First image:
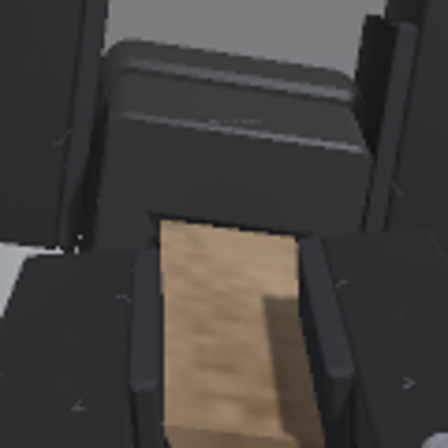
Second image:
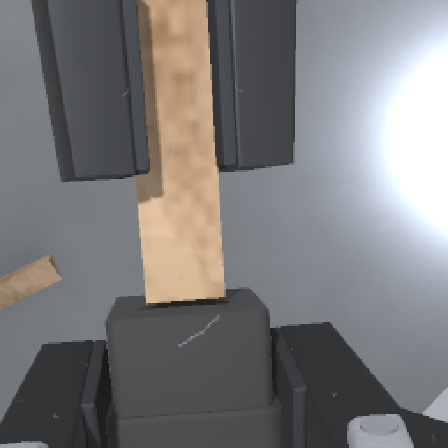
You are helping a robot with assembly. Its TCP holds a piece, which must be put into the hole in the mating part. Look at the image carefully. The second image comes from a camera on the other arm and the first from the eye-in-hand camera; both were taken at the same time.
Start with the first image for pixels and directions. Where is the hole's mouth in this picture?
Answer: [221, 269]
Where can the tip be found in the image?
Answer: [222, 265]
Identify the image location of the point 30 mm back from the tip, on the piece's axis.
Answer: [234, 393]
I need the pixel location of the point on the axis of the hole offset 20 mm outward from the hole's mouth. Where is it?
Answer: [228, 349]
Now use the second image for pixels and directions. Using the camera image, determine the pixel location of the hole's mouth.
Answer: [185, 302]
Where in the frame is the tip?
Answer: [185, 297]
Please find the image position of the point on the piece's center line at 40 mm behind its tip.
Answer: [166, 40]
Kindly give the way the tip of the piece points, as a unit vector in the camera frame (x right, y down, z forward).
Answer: [0.07, 0.96, 0.28]
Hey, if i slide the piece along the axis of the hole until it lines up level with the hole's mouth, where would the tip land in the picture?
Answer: [185, 302]
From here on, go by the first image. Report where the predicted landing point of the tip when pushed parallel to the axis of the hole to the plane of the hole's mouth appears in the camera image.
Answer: [222, 262]
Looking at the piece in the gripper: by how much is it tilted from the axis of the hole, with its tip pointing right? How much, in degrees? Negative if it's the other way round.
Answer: 0
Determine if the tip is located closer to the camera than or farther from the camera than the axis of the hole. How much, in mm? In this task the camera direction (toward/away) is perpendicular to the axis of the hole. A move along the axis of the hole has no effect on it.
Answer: Closer, 0.8 mm
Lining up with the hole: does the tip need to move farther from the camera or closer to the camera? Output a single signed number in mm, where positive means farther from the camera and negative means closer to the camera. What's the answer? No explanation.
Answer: +0.8
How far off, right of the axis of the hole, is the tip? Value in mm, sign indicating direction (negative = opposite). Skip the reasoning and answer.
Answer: +0.1
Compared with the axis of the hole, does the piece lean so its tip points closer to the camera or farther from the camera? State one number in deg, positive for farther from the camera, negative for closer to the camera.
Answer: 0
